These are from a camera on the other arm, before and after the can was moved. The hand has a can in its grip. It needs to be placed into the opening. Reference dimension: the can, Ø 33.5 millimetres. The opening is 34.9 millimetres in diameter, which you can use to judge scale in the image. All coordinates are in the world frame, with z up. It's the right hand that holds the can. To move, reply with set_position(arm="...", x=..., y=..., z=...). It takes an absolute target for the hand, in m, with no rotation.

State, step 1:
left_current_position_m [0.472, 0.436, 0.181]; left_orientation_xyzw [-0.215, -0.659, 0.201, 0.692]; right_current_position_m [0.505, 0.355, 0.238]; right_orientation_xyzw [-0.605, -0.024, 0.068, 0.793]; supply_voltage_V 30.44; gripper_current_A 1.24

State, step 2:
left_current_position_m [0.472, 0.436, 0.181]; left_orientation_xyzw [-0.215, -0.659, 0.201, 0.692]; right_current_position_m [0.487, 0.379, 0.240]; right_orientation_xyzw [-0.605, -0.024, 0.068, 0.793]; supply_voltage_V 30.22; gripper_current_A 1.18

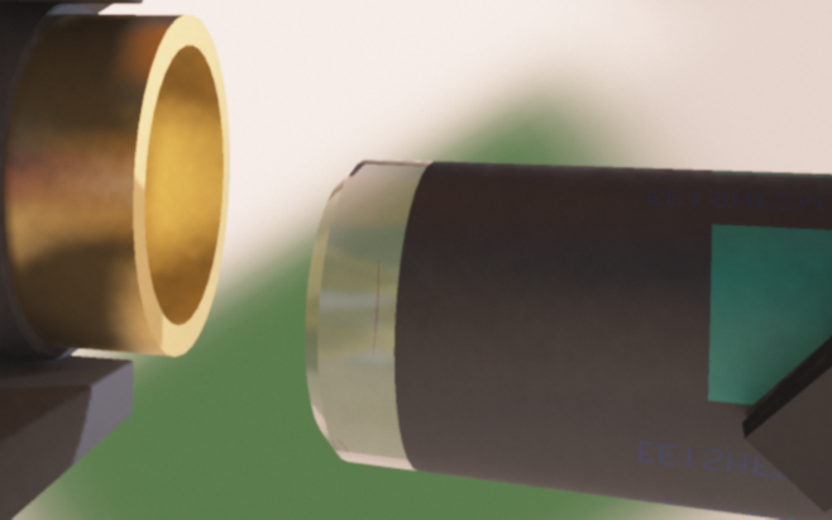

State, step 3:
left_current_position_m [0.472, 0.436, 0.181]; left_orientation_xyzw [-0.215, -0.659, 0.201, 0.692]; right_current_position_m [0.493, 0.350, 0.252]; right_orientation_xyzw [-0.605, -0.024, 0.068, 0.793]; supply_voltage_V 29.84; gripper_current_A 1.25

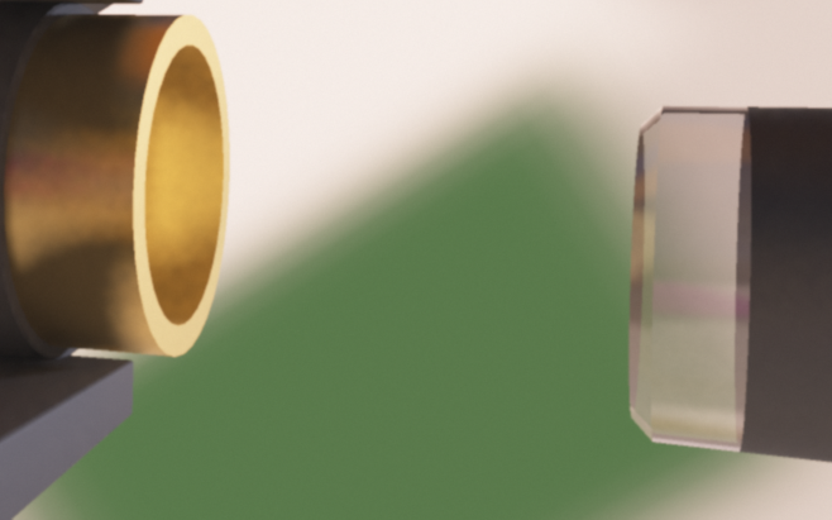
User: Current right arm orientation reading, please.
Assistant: [-0.605, -0.024, 0.068, 0.793]
